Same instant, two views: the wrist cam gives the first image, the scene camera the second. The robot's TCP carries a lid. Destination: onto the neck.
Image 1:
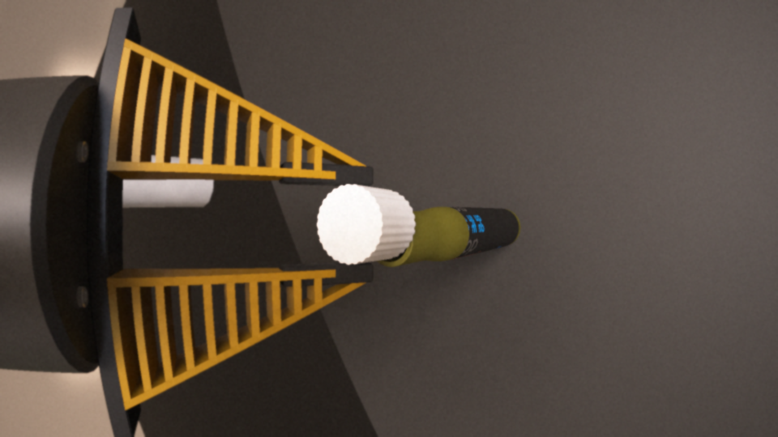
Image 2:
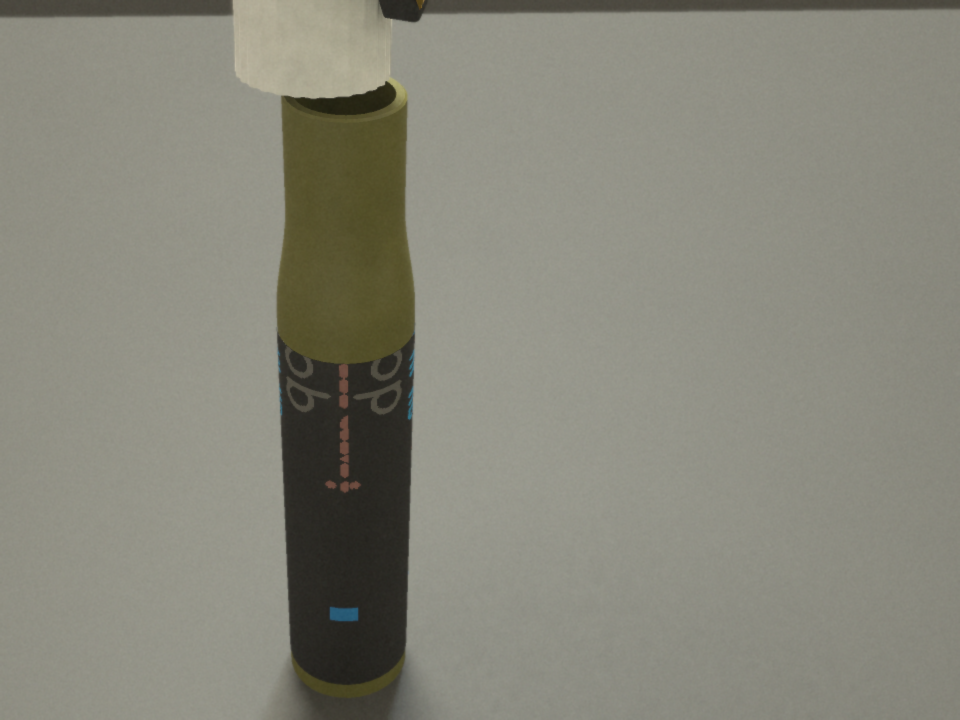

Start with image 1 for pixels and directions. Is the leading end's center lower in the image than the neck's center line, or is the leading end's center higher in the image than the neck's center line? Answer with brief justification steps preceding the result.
Leading end at (384, 224), neck at (388, 239)
Gap along the axis ≈ 2.4 mm
Pushed straight on, it lands at (388, 224)
Its miss has a component of 15.0 px up in the image
Scale that way ≈ 2.84 px/mm
Offset = 15.0 / 2.84 = 5.3 mm
So: higher
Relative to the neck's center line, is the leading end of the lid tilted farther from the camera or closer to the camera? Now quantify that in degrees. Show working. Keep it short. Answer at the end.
If it were straight, the lid would be seen about 36° from end-on
It's seen about 30° from end-on
Its back end leans 36 - 30 = 6° closer to the camera, so its leading end points farther from the camera
So: farther, 6°
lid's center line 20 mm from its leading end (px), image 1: (350, 224)
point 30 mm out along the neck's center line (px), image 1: (329, 244)
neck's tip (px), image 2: (344, 92)
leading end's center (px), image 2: (313, 72)
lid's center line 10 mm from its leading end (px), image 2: (313, 8)
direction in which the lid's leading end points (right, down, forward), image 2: [-0.06, 0.87, 0.50]
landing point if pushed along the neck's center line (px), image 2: (313, 86)
